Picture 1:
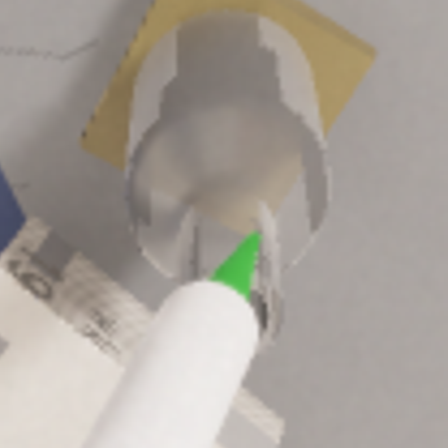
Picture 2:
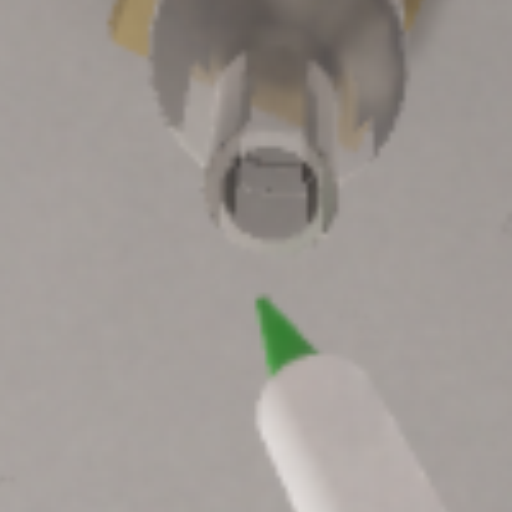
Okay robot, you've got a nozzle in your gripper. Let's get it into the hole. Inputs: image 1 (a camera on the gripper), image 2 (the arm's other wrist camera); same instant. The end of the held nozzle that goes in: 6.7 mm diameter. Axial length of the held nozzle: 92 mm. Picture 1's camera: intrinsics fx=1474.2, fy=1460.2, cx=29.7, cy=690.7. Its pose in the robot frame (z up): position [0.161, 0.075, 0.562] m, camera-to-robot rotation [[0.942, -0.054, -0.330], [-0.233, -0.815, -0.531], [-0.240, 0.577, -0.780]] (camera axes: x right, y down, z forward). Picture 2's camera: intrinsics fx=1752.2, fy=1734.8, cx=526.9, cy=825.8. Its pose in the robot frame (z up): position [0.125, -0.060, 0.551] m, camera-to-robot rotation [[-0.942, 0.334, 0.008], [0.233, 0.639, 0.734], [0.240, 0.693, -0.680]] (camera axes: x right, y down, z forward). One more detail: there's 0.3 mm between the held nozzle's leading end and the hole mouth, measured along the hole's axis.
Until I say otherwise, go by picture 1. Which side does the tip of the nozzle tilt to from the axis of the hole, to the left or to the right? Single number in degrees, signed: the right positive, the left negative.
+13
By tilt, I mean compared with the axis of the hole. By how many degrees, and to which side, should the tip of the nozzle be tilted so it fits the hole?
13° to the left
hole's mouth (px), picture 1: (230, 318)
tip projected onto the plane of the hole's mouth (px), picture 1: (254, 236)
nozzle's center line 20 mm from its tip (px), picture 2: (309, 395)
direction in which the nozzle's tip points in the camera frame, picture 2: [-0.31, -0.62, 0.72]
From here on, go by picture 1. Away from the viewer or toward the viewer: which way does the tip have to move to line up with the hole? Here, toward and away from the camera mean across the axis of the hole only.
away
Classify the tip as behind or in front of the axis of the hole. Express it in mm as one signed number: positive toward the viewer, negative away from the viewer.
+9.8
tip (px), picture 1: (254, 237)
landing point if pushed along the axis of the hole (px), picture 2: (262, 301)
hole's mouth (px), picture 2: (271, 194)
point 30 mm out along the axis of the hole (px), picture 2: (262, 339)
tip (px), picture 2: (262, 302)
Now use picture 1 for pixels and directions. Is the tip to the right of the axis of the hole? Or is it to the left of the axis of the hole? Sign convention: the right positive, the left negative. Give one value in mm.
+3.2
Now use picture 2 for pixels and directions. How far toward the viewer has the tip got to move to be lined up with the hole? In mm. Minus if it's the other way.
+10.3
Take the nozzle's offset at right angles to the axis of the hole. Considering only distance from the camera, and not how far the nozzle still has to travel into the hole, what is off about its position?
It is too far from the camera
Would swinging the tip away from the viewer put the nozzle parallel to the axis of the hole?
no
